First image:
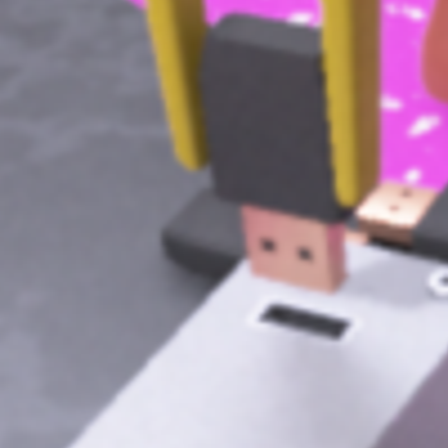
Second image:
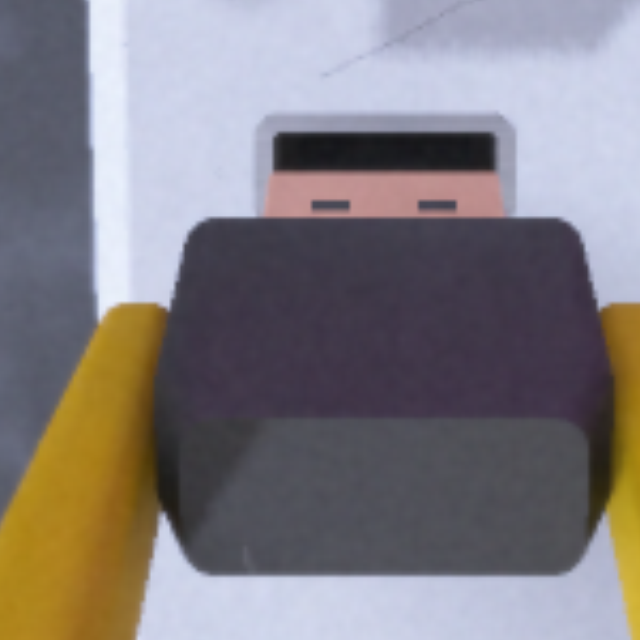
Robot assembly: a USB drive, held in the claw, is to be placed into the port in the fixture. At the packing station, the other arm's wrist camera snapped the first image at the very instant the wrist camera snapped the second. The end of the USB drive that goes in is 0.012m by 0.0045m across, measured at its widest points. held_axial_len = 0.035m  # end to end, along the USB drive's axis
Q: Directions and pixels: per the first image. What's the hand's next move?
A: It's lined up and straight, so slide it straight in.

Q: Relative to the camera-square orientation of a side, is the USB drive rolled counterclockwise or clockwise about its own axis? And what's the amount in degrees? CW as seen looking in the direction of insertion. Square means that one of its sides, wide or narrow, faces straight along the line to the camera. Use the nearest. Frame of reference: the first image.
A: clockwise, 32 deg

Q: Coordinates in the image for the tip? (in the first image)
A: [299, 277]

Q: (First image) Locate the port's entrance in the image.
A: [304, 321]

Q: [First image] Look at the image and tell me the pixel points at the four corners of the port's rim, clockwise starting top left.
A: [271, 300], [355, 321], [338, 342], [254, 320]

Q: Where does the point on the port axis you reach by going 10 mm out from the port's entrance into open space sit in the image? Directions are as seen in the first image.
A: [297, 256]

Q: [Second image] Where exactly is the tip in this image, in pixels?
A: [383, 212]

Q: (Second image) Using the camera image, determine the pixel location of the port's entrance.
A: [385, 173]

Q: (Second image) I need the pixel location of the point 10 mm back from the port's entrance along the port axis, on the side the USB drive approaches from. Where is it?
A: [384, 231]

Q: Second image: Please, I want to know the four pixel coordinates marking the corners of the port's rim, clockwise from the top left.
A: [272, 131], [497, 131], [496, 214], [273, 213]

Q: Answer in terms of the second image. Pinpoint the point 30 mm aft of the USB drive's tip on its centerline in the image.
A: [383, 443]

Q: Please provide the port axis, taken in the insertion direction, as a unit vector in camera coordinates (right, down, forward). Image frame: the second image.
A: [0.00, -0.25, 0.97]

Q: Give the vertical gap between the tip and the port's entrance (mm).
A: 6.8 mm

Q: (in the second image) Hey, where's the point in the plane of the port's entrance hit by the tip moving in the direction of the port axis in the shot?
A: [384, 173]

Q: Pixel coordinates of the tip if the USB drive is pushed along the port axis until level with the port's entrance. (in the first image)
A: [304, 321]
